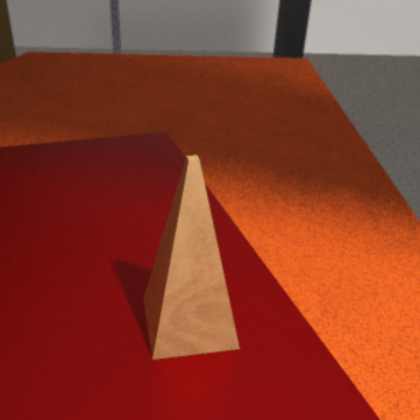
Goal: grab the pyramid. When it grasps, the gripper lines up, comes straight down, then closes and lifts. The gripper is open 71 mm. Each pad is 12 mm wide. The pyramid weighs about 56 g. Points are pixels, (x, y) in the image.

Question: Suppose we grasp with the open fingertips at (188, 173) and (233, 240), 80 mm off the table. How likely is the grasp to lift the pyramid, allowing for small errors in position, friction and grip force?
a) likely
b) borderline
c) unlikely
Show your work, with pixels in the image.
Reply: Way in: clear.
The fingers overlap it by 23 mm from their tips.
Width at the pads: 15 mm
Once gripped, the pads press on it about 10° from head-on.
Weight: about 56 g
Center of mass: (189, 283), 6 mm horizontally from the middle of where it's gripped
The pads can hold that.
Answer: a
